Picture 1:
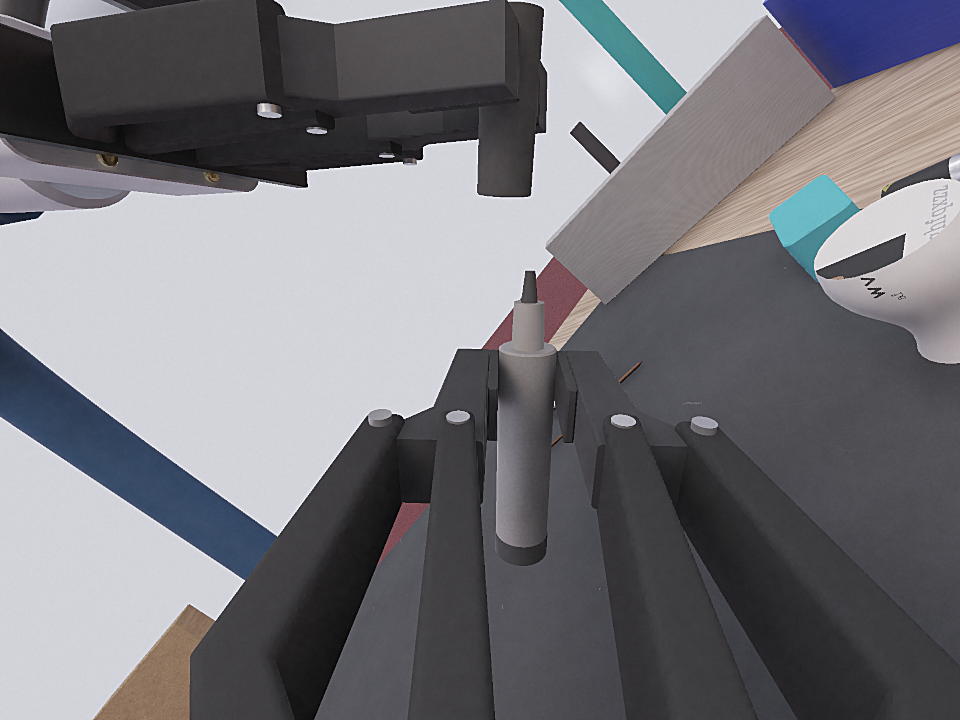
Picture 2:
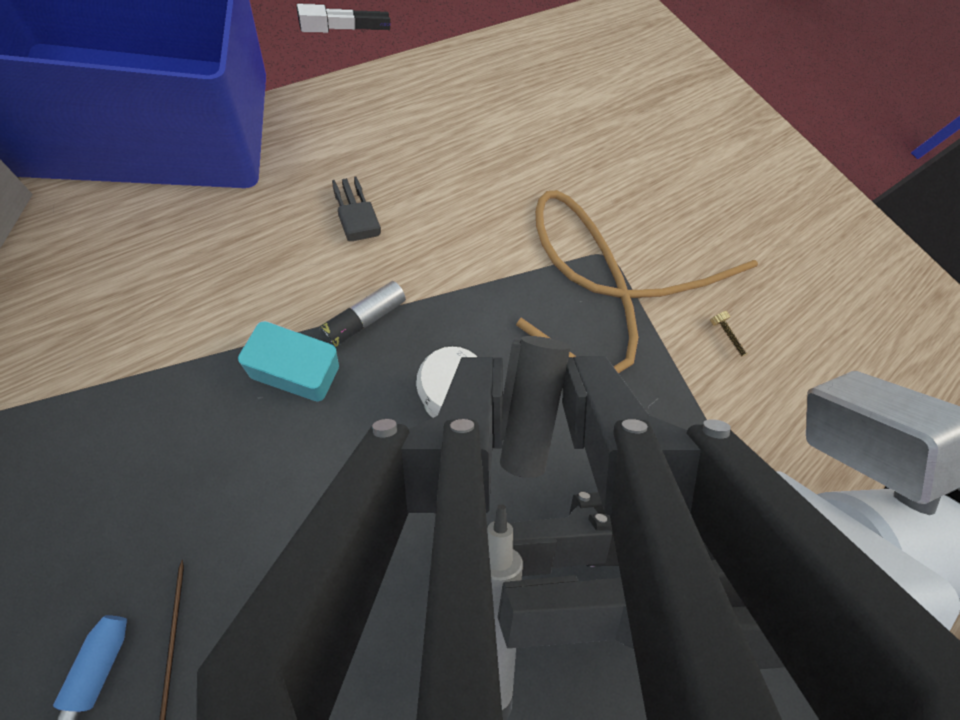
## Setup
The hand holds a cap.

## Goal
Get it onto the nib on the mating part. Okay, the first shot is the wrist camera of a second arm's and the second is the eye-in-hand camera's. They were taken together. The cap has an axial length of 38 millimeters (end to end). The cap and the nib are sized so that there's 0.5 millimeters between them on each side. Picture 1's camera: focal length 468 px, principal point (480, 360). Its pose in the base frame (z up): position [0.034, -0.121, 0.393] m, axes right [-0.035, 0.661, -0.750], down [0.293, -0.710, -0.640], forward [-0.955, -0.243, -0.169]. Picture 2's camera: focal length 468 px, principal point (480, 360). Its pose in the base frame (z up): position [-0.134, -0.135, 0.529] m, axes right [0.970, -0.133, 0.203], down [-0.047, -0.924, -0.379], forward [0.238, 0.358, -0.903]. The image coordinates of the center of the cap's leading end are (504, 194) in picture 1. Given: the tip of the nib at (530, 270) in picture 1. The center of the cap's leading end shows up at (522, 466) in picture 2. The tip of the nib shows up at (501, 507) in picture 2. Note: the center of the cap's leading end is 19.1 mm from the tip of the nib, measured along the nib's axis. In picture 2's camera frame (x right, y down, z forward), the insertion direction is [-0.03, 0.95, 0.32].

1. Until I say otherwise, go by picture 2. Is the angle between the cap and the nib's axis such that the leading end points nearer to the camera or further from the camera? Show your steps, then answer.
If it were straight, the cap would be seen about 59° from end-on
It's seen about 63° from end-on
Its tail end leans 63 - 59 = 4° further from the camera, so its leading end points nearer to the camera
Answer: Nearer

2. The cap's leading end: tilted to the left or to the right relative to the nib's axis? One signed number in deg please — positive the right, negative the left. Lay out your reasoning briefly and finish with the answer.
Leading end at (522, 466)
30 mm back along its center line: (540, 370)
If it were straight, that would be at (529, 371)
The difference has a component of 11.7 px to the right
At about 3.64 px/mm, that's 11.7 / 3.64 = 3.2 mm
Its tail end leans asin(3.2 / 30) = 6° that way, so its leading end points to the left
Answer: -6

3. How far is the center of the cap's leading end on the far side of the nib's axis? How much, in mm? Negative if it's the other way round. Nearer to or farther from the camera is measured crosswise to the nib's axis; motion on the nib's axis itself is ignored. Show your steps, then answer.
Picture 2: leading end at (522, 466), nib at (501, 507)
Picture 1: leading end at (504, 194), nib at (530, 270)
Let g be the gap along the axis, d the offset away from picture 2's camera, and s the offset to the right in picture 2
s ≈ 5.5 mm
In picture 2 it looks 11.8 mm out along the axis: 0.81 g + 0.59 d - 0.01 s = 11.8
In picture 1 it looks -7.3 mm across the axis (right is positive): 0.96 d - 0.27 s = -7.3
Solving: g = 19.0 mm, d = -6.1 mm
Answer: -6.1

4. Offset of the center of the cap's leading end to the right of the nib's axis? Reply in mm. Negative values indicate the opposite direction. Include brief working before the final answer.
Leading end at (522, 466), nib at (501, 507)
Gap along the axis ≈ 19.1 mm
Pushed straight on, it lands at (518, 520)
Its miss has a component of 17.7 px to the right
Scale that way ≈ 3.19 px/mm
Offset = 17.7 / 3.19 = 5.5 mm
Answer: 5.5
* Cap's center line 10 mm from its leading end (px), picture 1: (506, 151)
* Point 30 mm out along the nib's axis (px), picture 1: (534, 149)
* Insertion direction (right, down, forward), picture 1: [0.00, 0.96, 0.29]
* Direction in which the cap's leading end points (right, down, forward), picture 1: [-0.03, 0.91, 0.41]
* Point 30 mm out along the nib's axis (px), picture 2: (506, 422)
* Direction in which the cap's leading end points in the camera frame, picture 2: [-0.15, 0.95, 0.26]
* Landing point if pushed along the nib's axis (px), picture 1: (502, 272)
